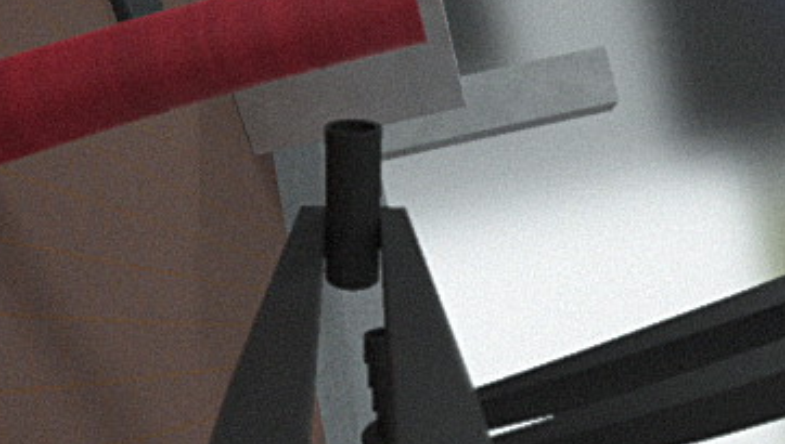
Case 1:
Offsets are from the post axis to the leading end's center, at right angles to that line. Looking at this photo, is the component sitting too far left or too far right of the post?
It's sitting too far left.

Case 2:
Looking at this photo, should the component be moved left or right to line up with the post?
It should be moved right.

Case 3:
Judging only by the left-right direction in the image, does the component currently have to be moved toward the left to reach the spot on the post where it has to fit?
No

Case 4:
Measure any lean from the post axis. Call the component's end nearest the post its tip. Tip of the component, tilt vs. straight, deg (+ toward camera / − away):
-7°

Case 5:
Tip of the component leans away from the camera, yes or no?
Yes

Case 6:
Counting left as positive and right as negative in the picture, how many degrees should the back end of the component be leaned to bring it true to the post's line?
10°

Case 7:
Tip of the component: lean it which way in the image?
Right

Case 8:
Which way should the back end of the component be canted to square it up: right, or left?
It should be canted left.

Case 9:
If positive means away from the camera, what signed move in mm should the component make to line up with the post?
-3 mm

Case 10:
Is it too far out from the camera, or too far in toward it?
Too far out from the camera, 3 mm.
